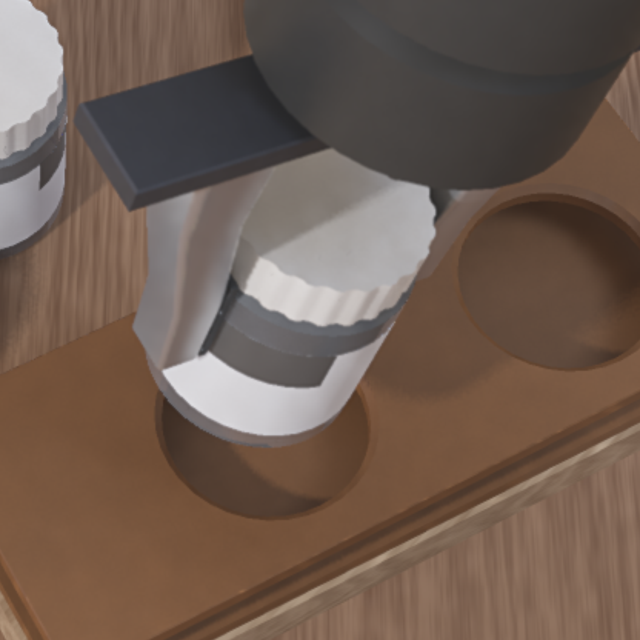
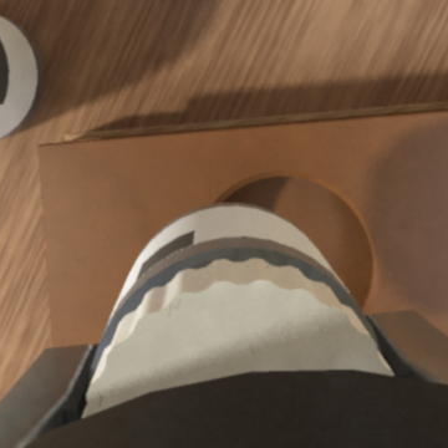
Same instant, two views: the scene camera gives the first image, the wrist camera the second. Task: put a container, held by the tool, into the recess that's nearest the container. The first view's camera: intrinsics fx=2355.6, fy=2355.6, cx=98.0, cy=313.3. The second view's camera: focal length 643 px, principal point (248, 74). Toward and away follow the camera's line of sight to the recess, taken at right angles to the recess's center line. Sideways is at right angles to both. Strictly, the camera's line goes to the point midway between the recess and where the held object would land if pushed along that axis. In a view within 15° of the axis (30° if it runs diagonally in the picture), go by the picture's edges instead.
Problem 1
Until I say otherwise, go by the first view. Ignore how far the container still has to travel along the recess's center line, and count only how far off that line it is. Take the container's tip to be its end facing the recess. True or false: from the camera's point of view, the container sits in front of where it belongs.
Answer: True
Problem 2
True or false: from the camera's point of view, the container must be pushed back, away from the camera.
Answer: True
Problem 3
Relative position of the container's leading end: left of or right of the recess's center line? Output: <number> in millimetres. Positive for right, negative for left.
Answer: -7.1
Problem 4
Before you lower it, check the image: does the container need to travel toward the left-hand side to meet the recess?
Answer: No
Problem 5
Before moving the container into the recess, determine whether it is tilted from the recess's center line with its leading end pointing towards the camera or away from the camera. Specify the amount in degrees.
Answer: towards, 8°
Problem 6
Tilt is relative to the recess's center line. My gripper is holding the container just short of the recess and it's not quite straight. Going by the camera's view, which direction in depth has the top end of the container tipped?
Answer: Away from the camera
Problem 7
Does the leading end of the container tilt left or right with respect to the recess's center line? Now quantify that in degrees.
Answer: left, 10°
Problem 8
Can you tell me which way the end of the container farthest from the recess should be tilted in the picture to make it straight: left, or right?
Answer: Left
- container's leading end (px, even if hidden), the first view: (246, 359)
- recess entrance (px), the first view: (266, 417)
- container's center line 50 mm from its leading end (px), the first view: (314, 227)
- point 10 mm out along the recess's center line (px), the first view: (271, 397)
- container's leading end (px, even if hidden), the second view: (229, 305)
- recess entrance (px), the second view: (284, 265)
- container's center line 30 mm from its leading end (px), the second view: (235, 358)
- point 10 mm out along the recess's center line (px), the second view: (280, 275)
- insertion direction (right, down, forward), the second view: [0.15, 0.03, 0.99]
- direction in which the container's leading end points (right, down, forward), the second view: [-0.06, 0.04, 1.00]
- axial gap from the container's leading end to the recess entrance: 35.6 mm
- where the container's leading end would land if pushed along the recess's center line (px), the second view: (252, 264)
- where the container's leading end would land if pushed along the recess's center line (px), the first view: (233, 430)
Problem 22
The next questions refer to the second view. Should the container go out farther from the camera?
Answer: No
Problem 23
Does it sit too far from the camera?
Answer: Yes.
